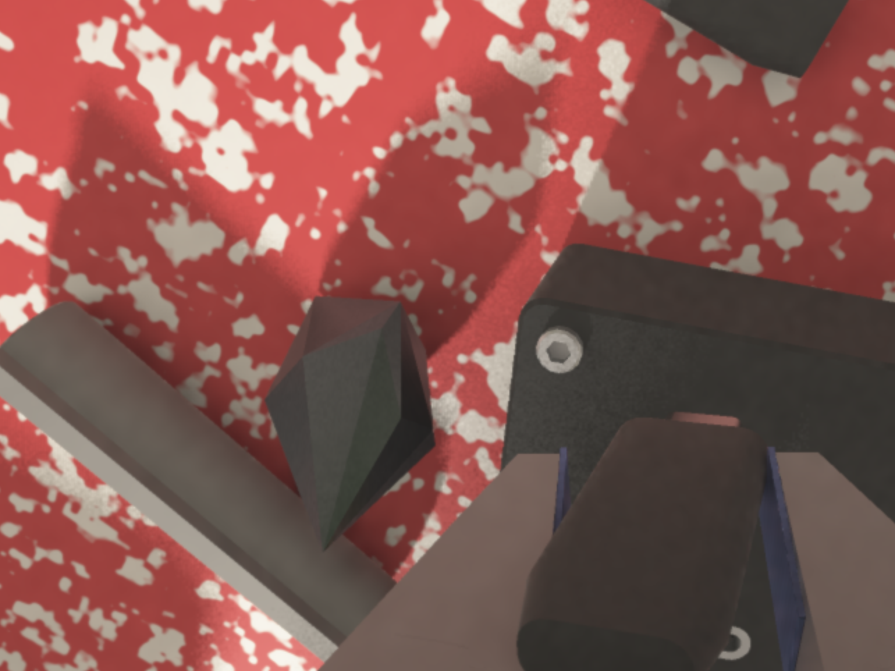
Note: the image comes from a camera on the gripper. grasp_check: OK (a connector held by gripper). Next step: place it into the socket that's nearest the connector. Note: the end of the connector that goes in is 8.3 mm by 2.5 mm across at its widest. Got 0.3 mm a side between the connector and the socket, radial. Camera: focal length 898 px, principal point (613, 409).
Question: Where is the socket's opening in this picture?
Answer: (708, 638)
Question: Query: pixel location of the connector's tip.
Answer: (704, 424)
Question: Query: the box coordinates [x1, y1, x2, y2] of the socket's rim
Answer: [675, 624, 741, 652]
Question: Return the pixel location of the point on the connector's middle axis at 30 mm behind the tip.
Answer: (637, 582)
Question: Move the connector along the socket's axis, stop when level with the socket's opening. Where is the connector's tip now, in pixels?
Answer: (705, 382)
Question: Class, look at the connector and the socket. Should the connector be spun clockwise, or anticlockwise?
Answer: clockwise
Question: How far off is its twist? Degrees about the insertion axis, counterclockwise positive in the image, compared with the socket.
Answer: +9.6
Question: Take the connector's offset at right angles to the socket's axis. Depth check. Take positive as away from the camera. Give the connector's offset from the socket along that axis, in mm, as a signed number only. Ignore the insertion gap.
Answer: -37
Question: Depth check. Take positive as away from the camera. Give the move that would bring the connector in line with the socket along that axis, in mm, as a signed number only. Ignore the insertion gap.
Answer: +37
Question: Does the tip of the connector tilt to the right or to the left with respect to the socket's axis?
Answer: right
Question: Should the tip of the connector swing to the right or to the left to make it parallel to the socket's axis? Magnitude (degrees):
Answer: left, 8.5 deg
